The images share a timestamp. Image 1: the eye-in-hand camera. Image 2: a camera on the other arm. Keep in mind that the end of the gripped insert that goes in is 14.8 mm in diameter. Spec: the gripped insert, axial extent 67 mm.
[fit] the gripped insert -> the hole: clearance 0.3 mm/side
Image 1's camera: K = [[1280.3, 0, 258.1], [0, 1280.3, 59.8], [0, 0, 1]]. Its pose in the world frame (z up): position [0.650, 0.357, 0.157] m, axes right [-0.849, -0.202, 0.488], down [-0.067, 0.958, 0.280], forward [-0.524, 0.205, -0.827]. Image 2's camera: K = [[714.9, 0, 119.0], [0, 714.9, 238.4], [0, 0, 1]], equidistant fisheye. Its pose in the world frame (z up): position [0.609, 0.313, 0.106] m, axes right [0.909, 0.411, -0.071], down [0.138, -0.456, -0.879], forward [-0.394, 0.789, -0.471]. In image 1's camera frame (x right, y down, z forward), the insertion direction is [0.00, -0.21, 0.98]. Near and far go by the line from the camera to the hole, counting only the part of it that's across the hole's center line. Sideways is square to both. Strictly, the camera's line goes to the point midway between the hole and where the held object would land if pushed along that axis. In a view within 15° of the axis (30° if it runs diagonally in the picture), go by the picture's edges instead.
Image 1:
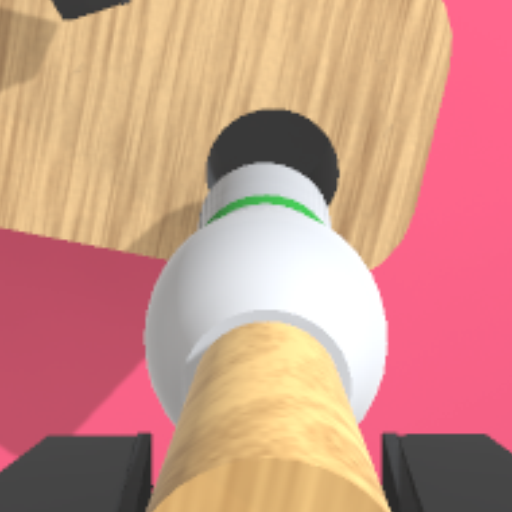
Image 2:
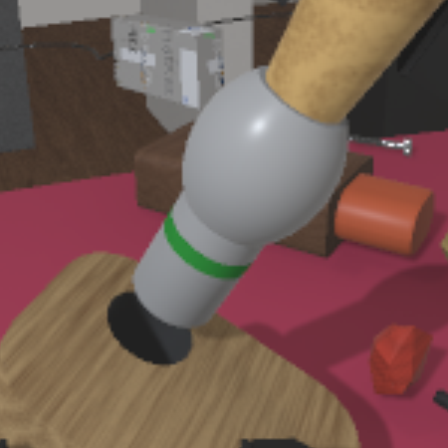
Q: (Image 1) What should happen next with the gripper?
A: Shift the gripped insert 1.0 mm right and 4.6 mm closer to the camera. Then slide it straight in.
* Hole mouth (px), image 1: [272, 173]
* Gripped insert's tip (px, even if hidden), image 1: [264, 224]
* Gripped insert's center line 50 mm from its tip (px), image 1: [267, 446]
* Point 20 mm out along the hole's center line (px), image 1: [274, 231]
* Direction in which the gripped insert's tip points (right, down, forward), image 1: [0.00, -0.21, 0.98]
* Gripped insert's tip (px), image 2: [172, 294]
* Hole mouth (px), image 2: [150, 326]
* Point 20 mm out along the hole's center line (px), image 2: [207, 242]
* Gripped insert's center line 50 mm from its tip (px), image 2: [339, 40]
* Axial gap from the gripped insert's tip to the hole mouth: 4.5 mm
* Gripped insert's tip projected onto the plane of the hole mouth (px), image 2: [161, 311]
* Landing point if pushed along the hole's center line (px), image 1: [264, 211]
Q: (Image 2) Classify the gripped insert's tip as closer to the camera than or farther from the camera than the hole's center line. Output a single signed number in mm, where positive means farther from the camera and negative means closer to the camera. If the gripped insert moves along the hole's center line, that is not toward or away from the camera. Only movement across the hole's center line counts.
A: +4.7
